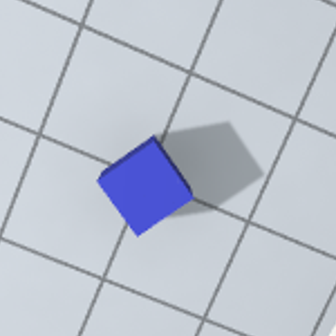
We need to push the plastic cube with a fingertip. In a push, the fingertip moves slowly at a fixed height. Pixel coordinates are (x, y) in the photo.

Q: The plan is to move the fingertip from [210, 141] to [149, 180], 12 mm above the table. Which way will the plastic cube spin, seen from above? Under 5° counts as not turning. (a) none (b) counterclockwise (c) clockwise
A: a
